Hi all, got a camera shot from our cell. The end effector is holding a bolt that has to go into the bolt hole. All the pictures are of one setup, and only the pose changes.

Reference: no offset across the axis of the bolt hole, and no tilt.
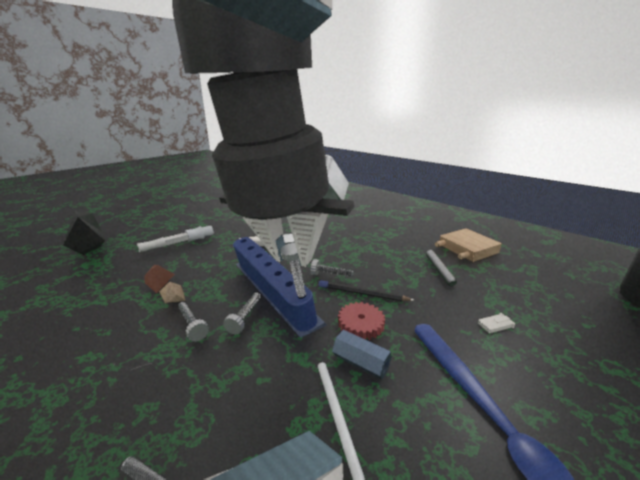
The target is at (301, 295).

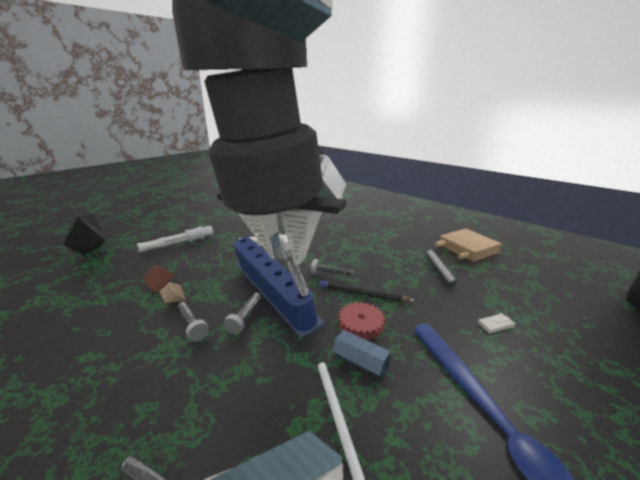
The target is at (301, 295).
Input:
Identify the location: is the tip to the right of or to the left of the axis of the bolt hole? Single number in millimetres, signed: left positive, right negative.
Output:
-3.7
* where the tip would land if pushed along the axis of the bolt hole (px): (306, 296)
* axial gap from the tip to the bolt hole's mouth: 4.0 mm

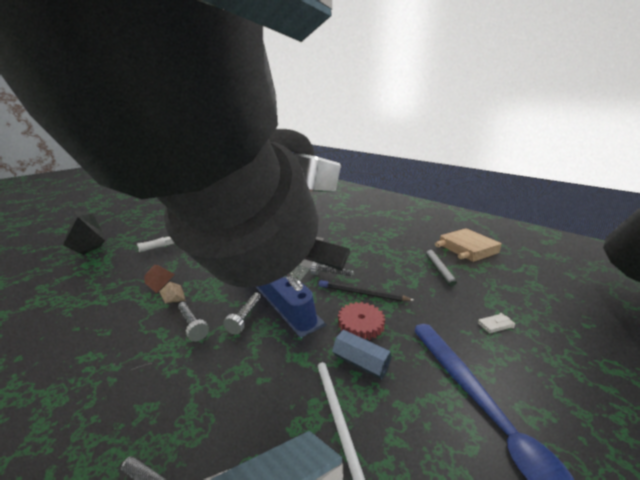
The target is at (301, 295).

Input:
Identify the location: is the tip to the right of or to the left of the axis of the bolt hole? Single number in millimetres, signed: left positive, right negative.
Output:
+1.1
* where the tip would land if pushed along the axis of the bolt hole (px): (300, 296)
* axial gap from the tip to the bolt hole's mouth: 12.0 mm

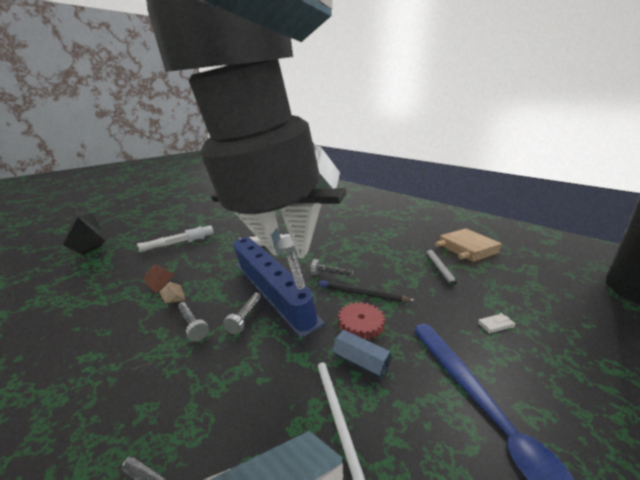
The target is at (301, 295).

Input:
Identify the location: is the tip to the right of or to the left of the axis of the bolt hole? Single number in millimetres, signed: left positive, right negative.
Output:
-1.2
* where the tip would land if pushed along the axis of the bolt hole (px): (302, 292)
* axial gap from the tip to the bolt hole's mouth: 7.5 mm

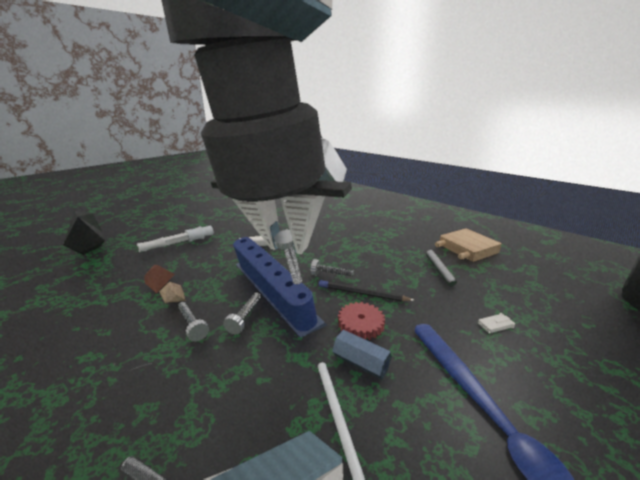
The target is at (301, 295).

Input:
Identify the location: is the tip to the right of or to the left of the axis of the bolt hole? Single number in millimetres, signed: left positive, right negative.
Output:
+0.8
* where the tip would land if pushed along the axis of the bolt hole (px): (301, 296)
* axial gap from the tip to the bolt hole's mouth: 18.2 mm

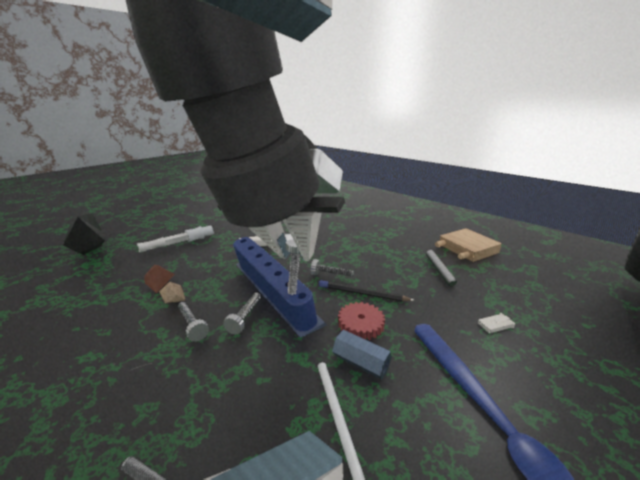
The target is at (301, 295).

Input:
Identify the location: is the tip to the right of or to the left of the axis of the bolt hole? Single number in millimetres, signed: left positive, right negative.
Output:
+8.3
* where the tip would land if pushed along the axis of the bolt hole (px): (292, 293)
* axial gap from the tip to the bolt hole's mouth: 1.3 mm

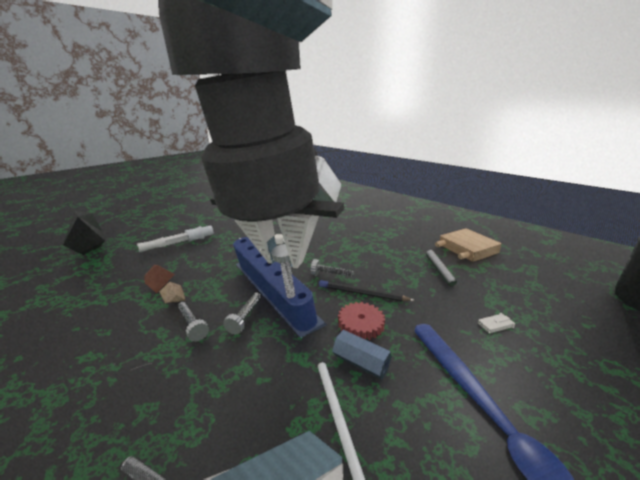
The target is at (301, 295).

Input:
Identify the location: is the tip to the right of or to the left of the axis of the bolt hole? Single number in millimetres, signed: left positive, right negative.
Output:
+9.6
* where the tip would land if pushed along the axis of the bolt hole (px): (291, 297)
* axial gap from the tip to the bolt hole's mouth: 2.5 mm

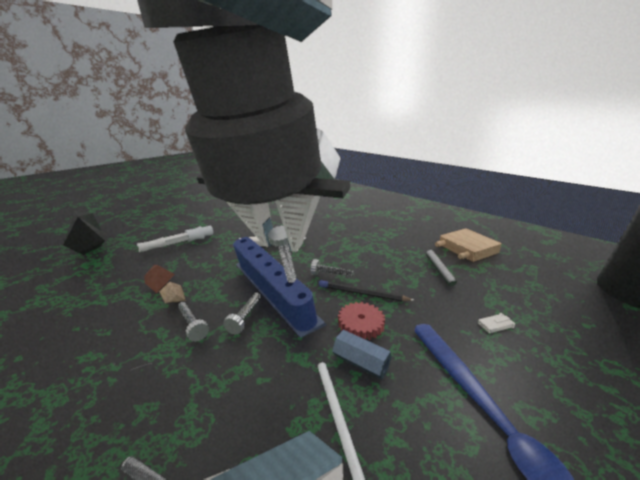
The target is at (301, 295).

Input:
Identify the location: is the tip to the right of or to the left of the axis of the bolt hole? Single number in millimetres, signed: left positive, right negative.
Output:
+5.4
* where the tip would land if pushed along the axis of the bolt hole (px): (297, 302)
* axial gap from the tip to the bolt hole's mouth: 26.1 mm
